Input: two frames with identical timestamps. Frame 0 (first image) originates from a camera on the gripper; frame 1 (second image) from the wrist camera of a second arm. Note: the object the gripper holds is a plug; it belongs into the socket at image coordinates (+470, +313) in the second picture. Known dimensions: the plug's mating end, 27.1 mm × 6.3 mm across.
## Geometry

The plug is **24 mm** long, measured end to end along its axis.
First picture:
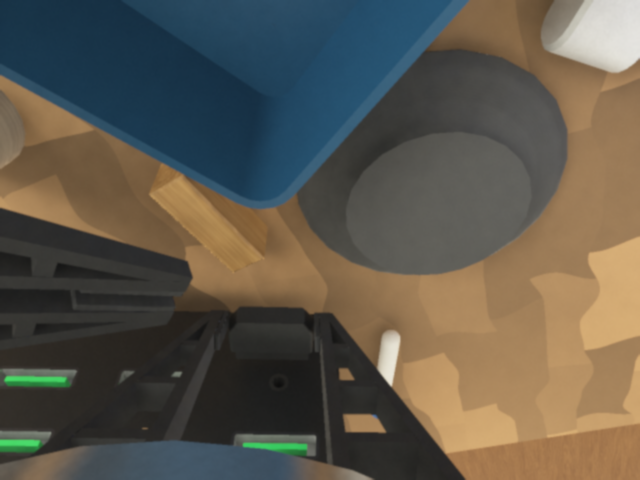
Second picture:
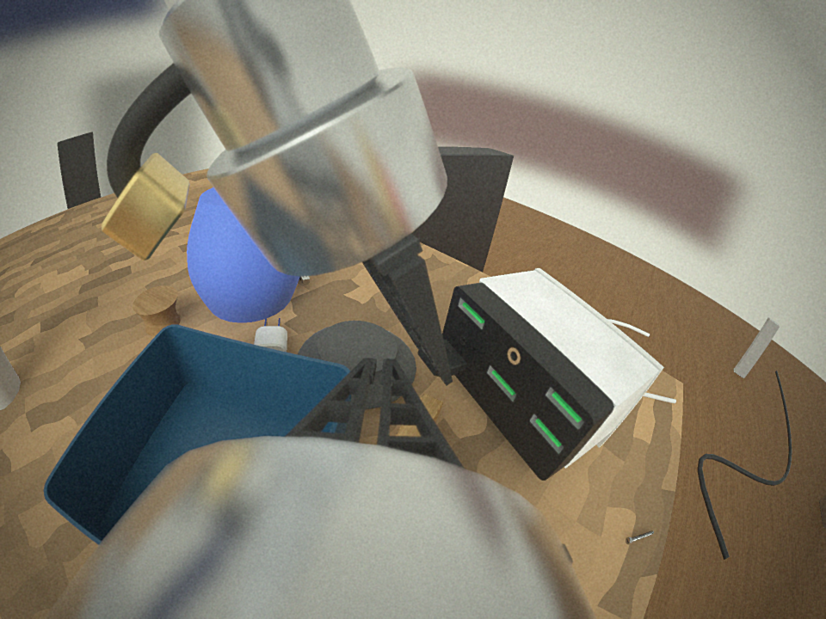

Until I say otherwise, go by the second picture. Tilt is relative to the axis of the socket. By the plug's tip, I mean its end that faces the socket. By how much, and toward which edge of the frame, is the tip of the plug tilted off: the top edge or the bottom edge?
2° toward the bottom edge

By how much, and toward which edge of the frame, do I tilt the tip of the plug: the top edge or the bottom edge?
2° toward the top edge

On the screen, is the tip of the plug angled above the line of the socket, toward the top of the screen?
No

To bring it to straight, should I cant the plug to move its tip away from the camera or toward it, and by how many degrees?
Tip toward the camera, 3°

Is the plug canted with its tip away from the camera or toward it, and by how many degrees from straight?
Tip away from the camera, 3°

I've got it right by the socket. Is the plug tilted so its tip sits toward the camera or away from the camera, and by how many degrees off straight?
Tip away from the camera, 3°

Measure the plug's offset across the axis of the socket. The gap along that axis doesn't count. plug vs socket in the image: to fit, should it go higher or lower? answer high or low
high

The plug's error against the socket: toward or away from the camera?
Away

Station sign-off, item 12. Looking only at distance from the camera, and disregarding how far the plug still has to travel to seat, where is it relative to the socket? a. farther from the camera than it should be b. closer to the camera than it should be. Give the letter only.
a

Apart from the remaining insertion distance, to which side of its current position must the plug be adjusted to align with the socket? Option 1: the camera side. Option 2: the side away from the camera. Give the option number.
1
